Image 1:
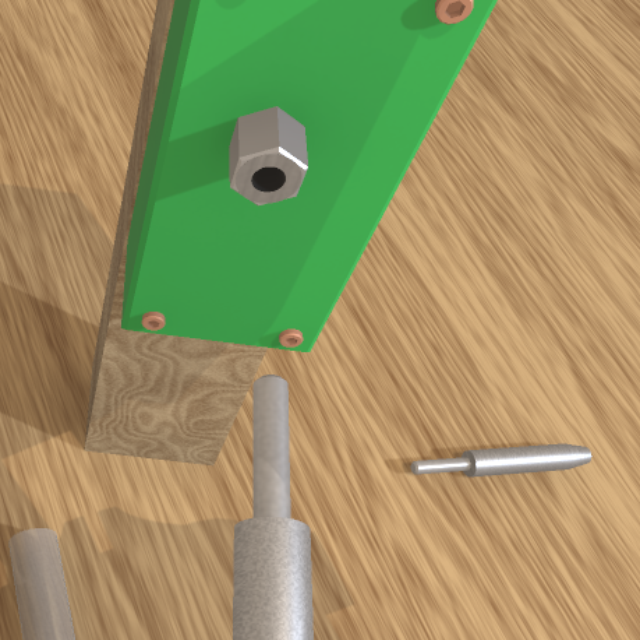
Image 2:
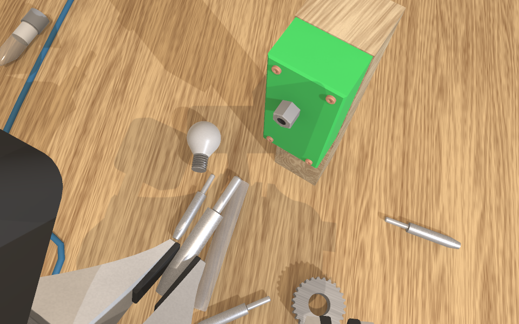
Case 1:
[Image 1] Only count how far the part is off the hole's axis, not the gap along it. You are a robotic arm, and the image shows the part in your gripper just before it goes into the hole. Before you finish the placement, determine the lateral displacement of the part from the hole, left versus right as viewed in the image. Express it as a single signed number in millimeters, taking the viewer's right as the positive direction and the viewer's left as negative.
-1 mm

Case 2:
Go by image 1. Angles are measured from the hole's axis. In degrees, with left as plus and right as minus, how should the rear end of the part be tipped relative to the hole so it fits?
-2°

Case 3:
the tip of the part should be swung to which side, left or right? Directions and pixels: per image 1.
left

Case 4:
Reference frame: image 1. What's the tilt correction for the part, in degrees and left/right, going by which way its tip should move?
2° left

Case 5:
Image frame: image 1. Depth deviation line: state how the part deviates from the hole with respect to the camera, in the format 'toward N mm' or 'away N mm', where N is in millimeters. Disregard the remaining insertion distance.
toward 1 mm

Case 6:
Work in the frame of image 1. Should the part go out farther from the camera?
Yes

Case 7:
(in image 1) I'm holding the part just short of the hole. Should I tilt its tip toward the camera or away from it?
Away from the camera.
